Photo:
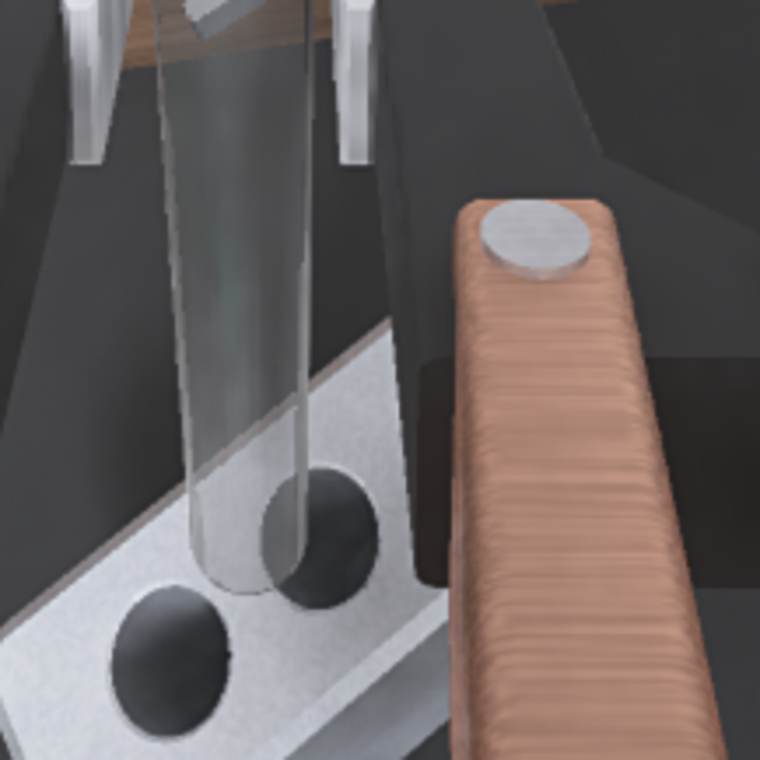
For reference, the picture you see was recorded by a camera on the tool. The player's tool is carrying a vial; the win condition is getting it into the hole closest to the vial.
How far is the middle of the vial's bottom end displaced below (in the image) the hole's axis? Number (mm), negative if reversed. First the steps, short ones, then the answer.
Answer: Tip at (248, 536), hole at (318, 536)
Gap along the axis ≈ 17.5 mm
Pushed straight in, it lands at (289, 560)
Its miss has a component of 23.1 px toward the bottom of the picture
Scale that way ≈ 10.51 px/mm
Offset = 23.1 / 10.51 = 2.2 mm
Final answer: 2.2
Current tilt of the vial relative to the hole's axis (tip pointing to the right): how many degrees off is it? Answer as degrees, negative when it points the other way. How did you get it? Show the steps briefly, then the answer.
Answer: Tip at (248, 536)
50 mm back along its center line: (240, 247)
If it were straight, that would be at (82, 438)
The difference has a component of 135.5 px to the right
At about 11.68 px/mm, that's 135.5 / 11.68 = 11.6 mm
Its rear end leans asin(11.6 / 50) = 13° that way, so its tip points to the left
Final answer: -13
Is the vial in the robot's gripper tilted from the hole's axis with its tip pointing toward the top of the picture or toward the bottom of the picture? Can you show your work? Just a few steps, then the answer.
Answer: Tip at (248, 536)
50 mm back along its center line: (240, 247)
If it were straight, that would be at (82, 438)
The difference has a component of 192.7 px toward the top of the picture
At about 13.26 px/mm, that's 192.7 / 13.26 = 14.5 mm
Its rear end leans asin(14.5 / 50) = 17° that way, so its tip points toward the bottom of the picture
Final answer: down
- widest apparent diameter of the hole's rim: 143 px
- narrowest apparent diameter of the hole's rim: 119 px
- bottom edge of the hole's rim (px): (318, 609)
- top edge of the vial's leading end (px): (249, 481)
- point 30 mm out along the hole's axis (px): (248, 488)
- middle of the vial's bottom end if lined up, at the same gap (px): (279, 510)
